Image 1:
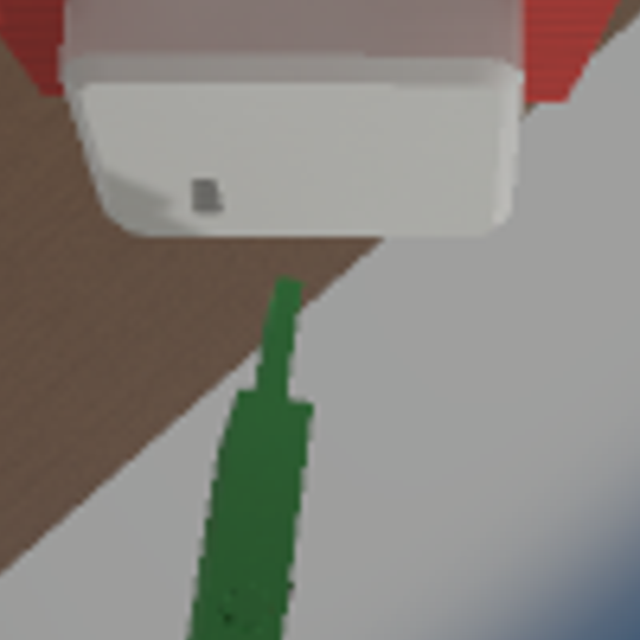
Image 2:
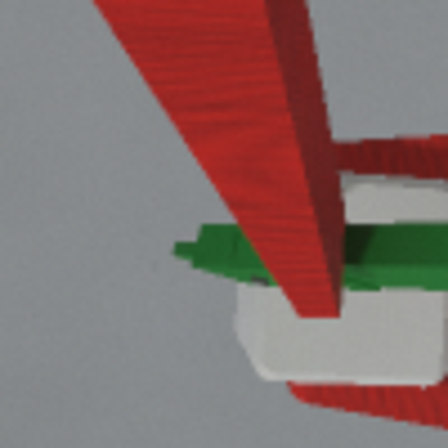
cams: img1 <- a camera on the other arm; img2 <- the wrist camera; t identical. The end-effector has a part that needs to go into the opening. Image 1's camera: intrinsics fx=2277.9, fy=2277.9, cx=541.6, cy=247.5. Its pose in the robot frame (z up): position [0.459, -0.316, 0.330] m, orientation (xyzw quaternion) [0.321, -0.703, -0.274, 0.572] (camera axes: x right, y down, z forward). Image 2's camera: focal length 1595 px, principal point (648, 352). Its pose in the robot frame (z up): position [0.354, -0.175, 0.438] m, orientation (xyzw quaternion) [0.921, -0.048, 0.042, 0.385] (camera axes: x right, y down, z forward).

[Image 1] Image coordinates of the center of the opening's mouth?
(203, 197)
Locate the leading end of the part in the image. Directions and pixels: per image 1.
(283, 298)
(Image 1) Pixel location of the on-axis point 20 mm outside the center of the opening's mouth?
(189, 511)
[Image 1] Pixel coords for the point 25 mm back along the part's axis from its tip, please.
(236, 617)
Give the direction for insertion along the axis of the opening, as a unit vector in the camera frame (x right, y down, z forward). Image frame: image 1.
[-0.01, -0.92, 0.38]
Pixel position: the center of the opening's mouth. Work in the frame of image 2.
(321, 227)
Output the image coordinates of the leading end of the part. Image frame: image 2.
(192, 254)
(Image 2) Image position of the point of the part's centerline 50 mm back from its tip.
(380, 257)
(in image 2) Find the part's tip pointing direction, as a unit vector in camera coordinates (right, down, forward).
[-0.58, -0.06, 0.81]
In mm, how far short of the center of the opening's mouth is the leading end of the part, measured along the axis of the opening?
1 mm
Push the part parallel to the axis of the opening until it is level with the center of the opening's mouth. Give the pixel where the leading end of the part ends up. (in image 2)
(191, 254)
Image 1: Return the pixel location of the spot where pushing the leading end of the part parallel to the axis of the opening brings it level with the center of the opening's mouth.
(284, 286)
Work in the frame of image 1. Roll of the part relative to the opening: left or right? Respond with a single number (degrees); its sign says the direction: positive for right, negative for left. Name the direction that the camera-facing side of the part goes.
+13.9
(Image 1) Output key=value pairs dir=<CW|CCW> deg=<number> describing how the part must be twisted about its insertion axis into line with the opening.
dir=CCW deg=13.9
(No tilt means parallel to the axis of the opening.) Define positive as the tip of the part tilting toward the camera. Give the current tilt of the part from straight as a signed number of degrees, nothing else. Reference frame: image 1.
-17.7
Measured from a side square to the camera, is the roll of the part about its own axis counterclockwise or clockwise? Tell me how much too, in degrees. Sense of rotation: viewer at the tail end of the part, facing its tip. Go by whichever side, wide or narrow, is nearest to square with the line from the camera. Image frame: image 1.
Unclear from this view: probably between 34.0° clockwise and 9.0° counterclockwise. A closer look or another angle would help.
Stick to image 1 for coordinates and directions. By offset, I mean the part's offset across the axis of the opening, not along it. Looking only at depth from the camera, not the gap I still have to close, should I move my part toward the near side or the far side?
Toward the near side.
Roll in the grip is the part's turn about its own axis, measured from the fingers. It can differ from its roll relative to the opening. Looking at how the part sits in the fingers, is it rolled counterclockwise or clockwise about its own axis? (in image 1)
clockwise
